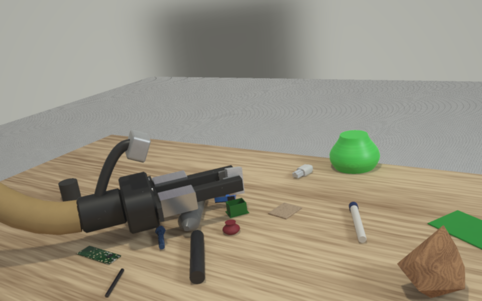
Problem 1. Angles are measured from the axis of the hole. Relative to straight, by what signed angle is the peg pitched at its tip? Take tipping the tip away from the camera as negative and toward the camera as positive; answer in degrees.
+13.9°
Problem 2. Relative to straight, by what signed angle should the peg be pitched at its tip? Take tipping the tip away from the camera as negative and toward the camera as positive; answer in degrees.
-13.9°
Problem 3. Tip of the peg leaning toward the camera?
Yes
